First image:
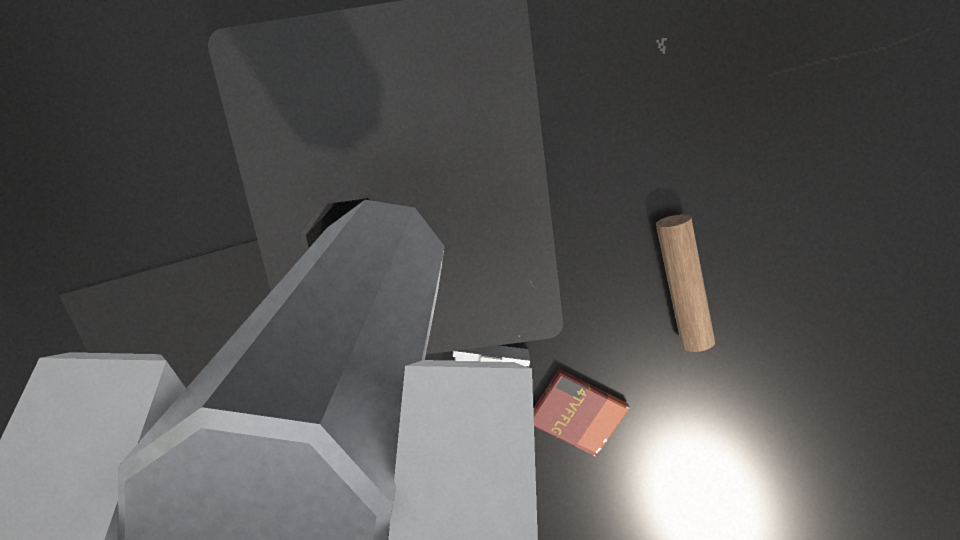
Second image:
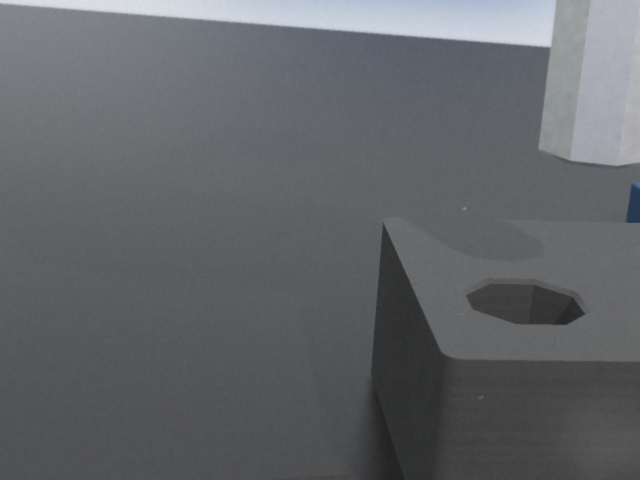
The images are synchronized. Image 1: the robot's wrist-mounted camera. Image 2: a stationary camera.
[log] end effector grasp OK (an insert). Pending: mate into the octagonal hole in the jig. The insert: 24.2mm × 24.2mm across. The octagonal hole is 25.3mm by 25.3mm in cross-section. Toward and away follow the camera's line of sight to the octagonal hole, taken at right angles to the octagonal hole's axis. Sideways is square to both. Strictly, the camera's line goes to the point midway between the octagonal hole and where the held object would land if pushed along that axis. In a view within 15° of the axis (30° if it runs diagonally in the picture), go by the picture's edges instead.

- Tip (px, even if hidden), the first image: x=384, y=258
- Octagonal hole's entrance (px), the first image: x=356, y=249
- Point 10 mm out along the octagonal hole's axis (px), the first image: x=349, y=260
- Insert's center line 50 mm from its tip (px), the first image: x=331, y=367
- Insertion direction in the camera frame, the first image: [0.01, -0.32, 0.95]
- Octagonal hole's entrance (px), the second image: x=525, y=300
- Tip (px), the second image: x=593, y=154
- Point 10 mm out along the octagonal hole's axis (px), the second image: x=530, y=259
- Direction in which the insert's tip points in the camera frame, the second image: [-0.06, 0.94, 0.33]
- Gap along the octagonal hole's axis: 33.2 mm
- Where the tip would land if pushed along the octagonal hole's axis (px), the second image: x=574, y=291
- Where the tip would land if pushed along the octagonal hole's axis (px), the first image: x=402, y=219
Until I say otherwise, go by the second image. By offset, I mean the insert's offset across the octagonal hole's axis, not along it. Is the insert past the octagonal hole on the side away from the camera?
Yes
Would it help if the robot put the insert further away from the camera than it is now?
No
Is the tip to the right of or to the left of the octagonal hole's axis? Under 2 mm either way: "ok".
Right
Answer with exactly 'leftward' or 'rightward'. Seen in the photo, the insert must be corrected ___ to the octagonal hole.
leftward
